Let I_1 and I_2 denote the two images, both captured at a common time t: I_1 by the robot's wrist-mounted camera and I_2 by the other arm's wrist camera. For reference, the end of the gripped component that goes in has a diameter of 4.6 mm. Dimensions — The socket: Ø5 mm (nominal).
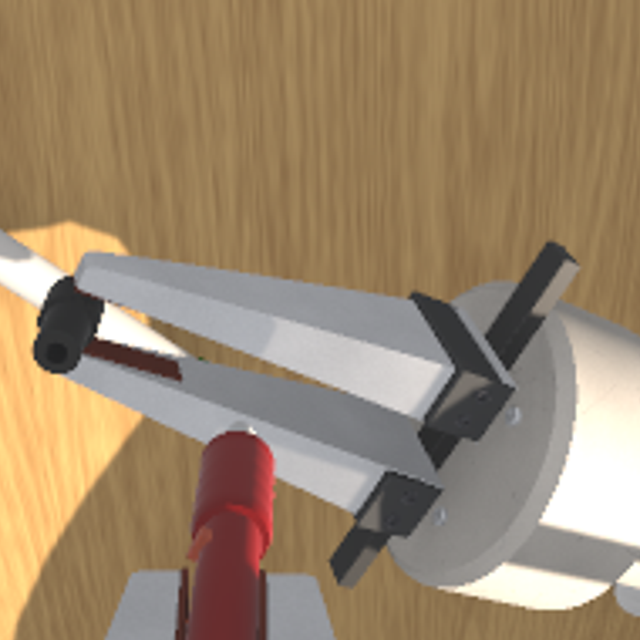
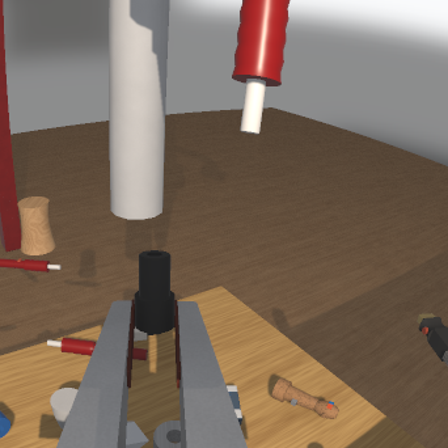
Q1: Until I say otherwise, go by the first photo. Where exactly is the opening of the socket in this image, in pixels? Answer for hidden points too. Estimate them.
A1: (56, 353)

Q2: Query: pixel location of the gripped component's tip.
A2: (240, 433)

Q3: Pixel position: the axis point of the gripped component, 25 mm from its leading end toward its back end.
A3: (234, 498)

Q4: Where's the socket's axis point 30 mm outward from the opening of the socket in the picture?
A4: (27, 429)

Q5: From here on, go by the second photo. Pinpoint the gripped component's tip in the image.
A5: (249, 132)

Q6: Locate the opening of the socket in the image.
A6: (154, 254)

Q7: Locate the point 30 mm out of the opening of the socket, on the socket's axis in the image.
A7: (154, 159)

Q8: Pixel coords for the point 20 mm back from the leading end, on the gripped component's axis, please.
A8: (259, 52)

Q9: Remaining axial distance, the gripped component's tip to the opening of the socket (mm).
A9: 38.8 mm

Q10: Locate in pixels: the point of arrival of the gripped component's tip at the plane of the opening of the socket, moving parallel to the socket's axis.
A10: (242, 288)

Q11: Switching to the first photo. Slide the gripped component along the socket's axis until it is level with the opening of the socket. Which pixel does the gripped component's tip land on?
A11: (248, 332)

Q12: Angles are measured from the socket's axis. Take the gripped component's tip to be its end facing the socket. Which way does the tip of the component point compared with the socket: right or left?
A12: Right

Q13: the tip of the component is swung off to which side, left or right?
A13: right

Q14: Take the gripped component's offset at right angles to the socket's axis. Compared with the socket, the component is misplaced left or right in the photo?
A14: Right

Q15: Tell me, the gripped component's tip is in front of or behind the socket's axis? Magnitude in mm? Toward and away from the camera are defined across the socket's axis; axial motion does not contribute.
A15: in front, 14.7 mm

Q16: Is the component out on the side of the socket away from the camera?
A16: No

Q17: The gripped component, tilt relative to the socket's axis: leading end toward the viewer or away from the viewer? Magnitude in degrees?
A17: away, 8°

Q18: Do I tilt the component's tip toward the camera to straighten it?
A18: Yes.
